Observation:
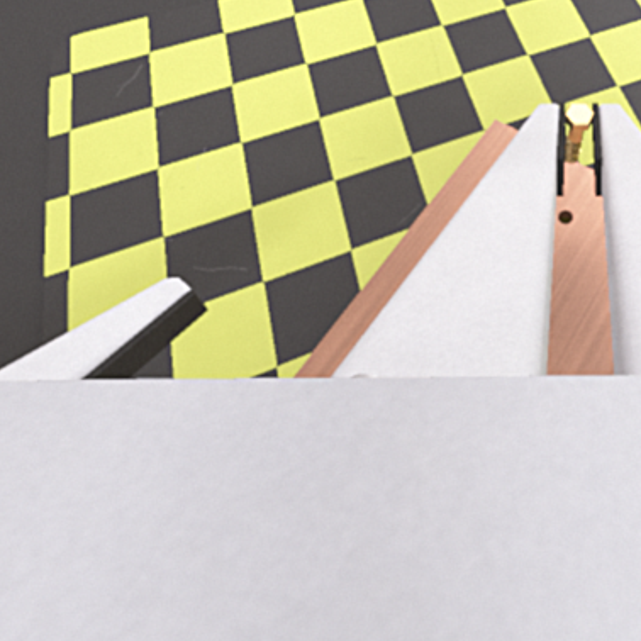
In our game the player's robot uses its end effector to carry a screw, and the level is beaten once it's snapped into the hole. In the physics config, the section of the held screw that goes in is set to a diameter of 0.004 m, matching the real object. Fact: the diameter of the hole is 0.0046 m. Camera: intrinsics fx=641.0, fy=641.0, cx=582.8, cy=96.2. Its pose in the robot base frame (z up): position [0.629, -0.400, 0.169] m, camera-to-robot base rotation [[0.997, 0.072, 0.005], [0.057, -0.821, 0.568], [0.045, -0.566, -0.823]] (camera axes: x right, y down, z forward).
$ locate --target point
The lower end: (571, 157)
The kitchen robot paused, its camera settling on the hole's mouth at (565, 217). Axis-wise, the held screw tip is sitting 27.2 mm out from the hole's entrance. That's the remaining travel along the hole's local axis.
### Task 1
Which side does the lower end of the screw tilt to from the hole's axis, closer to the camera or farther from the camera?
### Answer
closer
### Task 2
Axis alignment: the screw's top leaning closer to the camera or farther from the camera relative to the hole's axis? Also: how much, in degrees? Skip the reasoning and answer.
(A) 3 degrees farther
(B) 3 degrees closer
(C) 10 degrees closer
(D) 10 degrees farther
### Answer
A
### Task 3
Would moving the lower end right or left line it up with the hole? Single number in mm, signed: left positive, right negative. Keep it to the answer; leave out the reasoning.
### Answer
1
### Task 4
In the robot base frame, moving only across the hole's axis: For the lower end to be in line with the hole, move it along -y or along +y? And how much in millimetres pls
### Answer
-y, 4 mm
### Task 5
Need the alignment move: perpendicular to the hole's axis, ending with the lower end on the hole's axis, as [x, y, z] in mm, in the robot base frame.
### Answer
[-0.5, -4.5, 0.0]
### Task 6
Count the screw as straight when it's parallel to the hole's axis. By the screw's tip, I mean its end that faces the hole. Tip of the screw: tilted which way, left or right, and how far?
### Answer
4° to the left
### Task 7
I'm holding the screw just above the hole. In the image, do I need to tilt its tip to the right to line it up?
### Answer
Yes
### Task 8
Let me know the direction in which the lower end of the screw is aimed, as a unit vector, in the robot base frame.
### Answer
[-0.07, -0.05, -1.00]
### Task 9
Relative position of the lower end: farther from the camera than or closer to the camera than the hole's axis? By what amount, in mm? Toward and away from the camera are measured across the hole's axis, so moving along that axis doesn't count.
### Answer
farther, 4 mm
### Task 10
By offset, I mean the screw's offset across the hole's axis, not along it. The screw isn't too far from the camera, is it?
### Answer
Yes, it is.
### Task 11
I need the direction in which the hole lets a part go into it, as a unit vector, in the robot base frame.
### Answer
[0.00, 0.00, -1.00]
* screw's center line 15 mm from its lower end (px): (577, 124)
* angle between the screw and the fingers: 60 degrees
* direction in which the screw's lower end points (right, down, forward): [-0.12, 0.60, 0.79]
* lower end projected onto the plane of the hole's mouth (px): (568, 203)
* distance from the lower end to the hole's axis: 5 mm
